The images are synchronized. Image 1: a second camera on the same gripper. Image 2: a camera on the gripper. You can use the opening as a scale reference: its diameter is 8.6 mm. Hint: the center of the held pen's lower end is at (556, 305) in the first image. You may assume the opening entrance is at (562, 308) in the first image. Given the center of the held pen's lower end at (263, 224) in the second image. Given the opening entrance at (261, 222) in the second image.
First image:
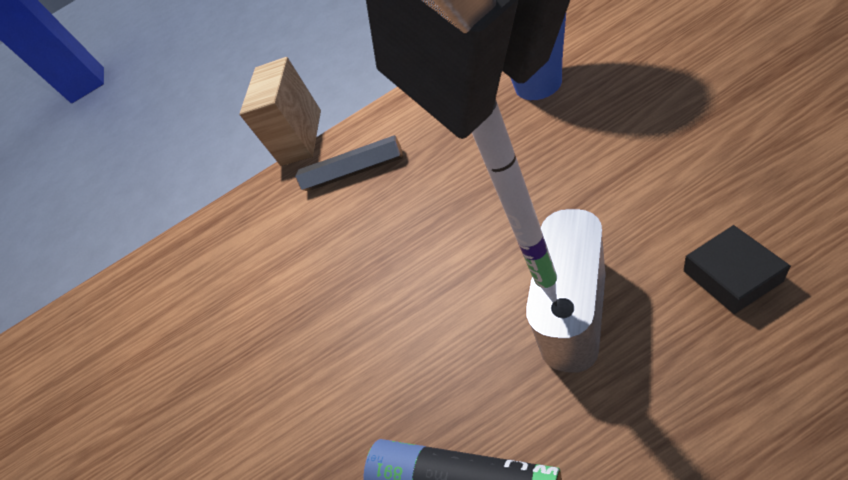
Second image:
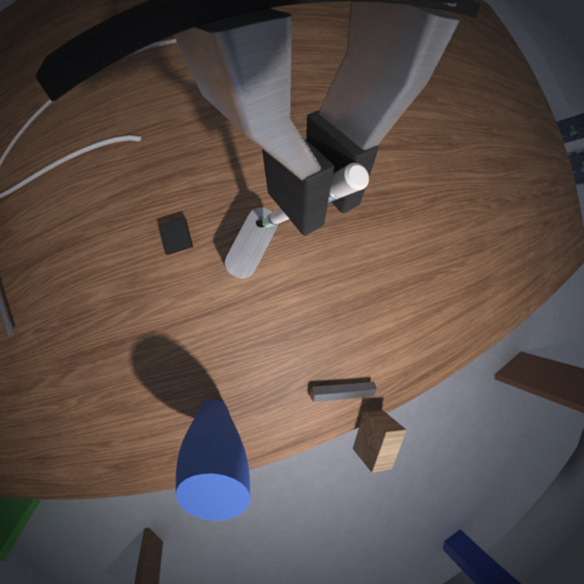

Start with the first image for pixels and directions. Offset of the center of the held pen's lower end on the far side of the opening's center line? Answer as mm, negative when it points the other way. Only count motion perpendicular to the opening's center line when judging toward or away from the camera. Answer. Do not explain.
1.5
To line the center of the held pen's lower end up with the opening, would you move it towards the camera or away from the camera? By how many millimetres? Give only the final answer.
1.5 mm towards
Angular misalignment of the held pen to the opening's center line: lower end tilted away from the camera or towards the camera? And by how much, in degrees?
3° towards
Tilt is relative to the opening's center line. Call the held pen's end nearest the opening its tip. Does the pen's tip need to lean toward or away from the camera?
It needs to lean away from the camera.
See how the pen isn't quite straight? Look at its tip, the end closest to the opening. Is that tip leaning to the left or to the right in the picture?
Right
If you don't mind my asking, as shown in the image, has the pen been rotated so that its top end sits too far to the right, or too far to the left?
Its top end sits 4° too far to the left.
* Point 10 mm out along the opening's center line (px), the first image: (559, 294)
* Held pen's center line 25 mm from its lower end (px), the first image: (541, 267)
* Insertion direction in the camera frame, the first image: [0.33, 0.57, 0.75]
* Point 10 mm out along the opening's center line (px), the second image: (262, 219)
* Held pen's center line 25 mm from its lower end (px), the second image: (270, 220)
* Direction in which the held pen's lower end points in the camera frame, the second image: [-0.29, -0.13, 0.95]
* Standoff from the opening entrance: 0.2 mm
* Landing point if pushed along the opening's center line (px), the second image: (263, 224)
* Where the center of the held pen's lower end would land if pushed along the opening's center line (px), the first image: (556, 305)
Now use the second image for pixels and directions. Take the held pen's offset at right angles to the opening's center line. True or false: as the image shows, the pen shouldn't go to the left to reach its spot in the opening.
False
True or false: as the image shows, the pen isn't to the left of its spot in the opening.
True
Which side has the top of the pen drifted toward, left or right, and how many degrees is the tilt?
Right, 3°
